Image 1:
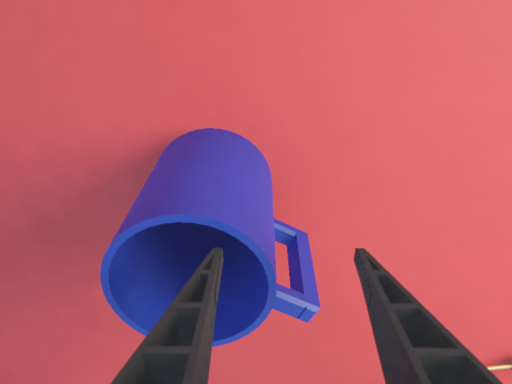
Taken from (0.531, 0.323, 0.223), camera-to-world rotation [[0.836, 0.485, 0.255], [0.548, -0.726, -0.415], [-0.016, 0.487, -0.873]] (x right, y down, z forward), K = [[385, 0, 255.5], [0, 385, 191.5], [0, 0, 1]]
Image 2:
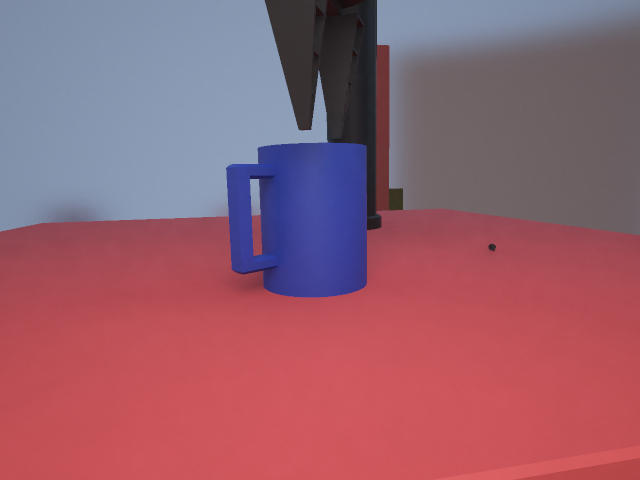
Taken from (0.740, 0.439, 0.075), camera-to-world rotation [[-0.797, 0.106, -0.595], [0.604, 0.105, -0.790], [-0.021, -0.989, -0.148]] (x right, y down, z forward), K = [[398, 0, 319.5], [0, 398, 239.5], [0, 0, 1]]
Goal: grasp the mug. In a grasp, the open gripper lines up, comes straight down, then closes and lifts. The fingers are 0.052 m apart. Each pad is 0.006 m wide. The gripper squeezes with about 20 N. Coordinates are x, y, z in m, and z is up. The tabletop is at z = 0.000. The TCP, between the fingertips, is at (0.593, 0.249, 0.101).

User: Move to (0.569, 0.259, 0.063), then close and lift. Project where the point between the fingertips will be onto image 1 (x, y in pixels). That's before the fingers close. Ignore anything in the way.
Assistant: (255, 162)

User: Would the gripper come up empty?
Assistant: Yes.
